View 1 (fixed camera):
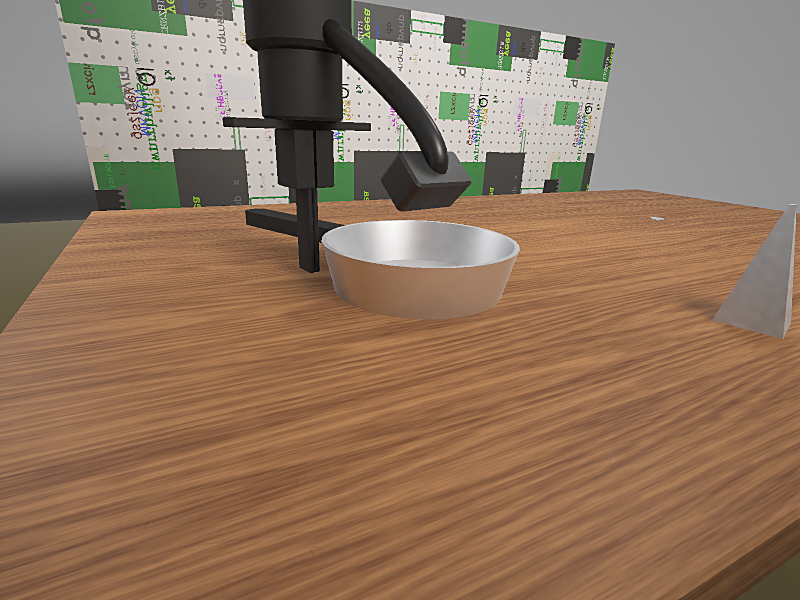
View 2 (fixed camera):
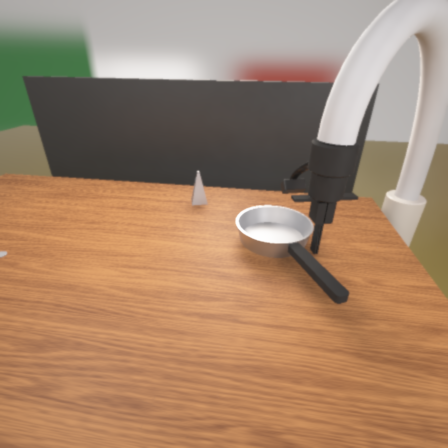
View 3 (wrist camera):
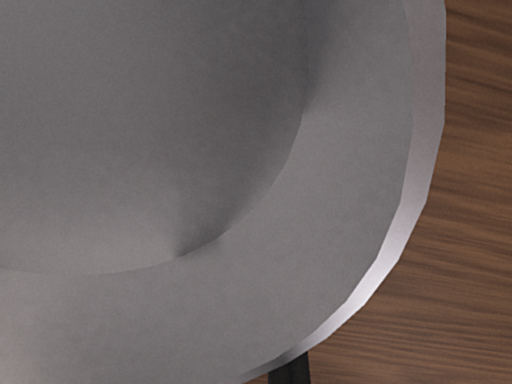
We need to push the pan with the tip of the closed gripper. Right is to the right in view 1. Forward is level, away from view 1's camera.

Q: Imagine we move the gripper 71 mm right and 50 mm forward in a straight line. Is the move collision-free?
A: No.
